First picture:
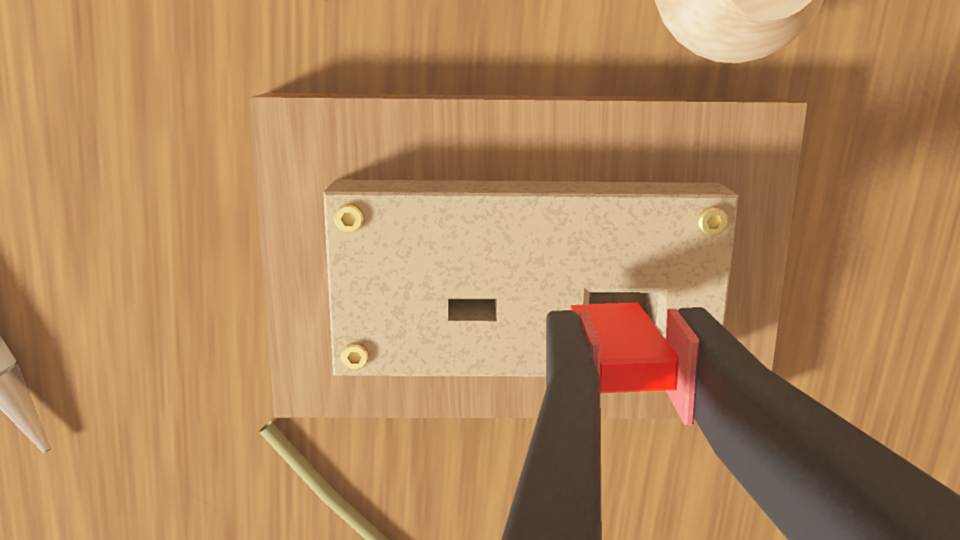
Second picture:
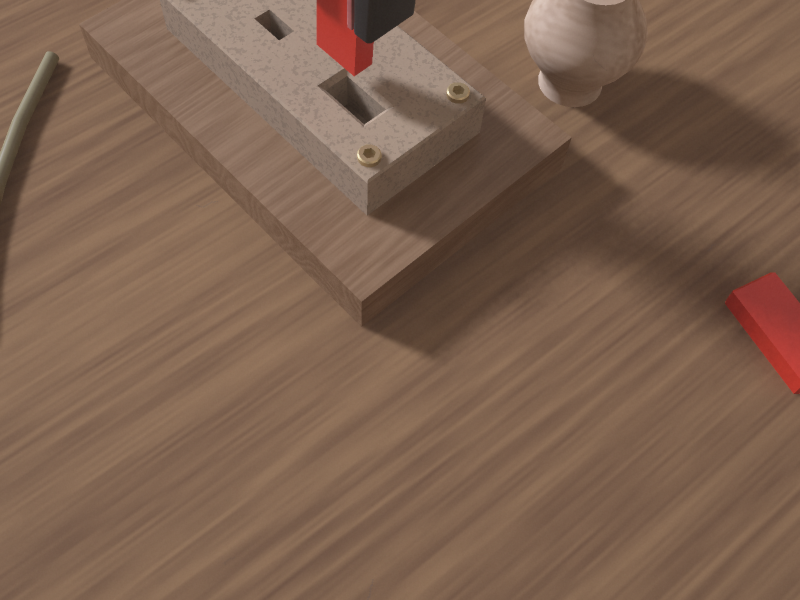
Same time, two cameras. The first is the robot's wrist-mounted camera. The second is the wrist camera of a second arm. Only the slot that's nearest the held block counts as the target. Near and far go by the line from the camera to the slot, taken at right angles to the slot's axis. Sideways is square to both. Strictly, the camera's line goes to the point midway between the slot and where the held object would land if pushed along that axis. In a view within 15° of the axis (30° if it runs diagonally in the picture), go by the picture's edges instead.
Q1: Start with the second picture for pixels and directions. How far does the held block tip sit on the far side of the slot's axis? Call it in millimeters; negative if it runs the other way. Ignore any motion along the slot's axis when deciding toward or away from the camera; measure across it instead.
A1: 6
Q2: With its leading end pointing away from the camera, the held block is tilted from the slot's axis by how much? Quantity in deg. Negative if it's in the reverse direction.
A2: 0.8
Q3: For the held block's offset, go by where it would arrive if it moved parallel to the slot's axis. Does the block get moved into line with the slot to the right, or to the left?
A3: right
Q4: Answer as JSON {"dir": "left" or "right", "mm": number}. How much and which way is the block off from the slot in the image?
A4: {"dir": "left", "mm": 3}
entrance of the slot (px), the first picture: [624, 310]
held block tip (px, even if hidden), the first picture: [603, 316]
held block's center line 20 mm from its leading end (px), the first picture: [623, 352]
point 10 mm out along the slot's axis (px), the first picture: [633, 326]
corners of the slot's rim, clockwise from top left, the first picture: [590, 294], [660, 294], [657, 326], [588, 326]
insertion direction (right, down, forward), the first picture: [-0.01, -0.29, 0.96]
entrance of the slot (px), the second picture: [355, 95]
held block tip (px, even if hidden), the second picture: [344, 56]
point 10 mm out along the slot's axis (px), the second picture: [355, 69]
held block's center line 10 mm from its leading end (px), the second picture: [345, 28]
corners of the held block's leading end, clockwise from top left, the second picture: [320, 46], [334, 37], [368, 66], [354, 75]
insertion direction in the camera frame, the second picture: [-0.04, 0.48, 0.88]
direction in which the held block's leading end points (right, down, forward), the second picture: [-0.08, 0.47, 0.88]
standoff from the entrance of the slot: 9 mm
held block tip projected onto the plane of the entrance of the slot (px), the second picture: [344, 79]
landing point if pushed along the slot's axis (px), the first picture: [596, 303]
